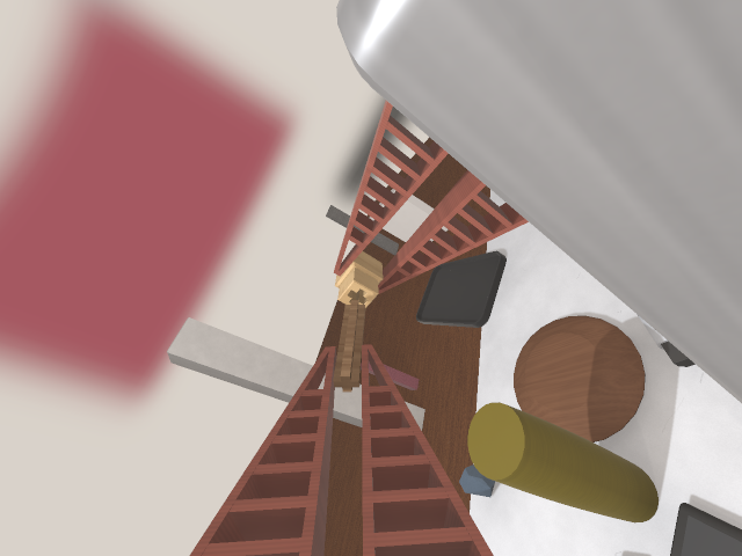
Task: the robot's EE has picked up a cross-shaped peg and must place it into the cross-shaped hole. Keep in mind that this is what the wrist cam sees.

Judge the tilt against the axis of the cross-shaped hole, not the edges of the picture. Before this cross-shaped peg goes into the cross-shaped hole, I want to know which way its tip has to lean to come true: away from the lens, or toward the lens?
Away from the lens
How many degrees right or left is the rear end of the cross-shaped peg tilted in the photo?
2° left.
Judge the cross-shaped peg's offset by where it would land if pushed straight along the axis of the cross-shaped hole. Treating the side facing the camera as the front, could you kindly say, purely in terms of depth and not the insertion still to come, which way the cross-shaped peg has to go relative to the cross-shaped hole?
Toward the front
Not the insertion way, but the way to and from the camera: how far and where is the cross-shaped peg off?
1.2 mm too far from the camera
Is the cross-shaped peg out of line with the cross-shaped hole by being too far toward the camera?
No
